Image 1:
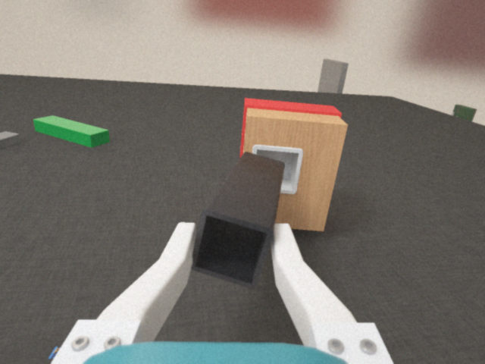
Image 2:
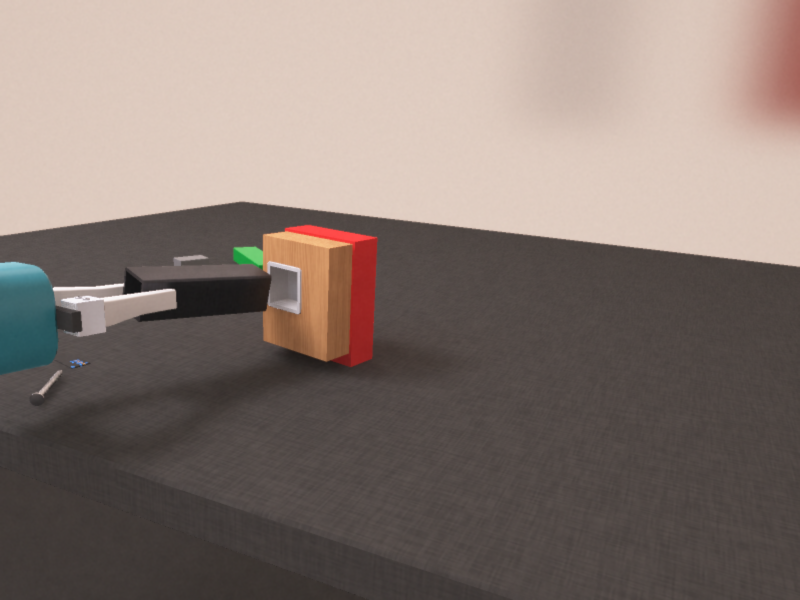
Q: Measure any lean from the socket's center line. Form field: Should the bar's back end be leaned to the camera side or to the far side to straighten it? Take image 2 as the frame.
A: The back end should be leaned 7° to the camera side.

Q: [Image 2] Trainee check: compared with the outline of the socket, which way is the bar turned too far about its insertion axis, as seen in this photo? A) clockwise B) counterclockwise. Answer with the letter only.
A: A

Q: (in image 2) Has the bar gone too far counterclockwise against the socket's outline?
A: No

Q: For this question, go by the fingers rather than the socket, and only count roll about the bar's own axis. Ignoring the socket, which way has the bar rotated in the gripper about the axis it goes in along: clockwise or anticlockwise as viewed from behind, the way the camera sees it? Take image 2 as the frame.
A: clockwise

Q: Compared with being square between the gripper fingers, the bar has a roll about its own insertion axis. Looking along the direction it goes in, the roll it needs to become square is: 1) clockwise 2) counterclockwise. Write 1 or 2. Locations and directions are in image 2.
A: 2

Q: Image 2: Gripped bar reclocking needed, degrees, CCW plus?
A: +13°

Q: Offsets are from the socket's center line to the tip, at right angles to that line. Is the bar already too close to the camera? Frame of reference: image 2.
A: No

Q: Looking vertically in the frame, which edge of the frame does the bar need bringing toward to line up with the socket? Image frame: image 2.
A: The bottom edge

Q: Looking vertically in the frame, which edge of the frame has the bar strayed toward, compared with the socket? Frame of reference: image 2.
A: The top edge

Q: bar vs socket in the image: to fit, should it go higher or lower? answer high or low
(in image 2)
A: low

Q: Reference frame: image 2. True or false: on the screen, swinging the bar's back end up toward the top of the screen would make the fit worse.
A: True
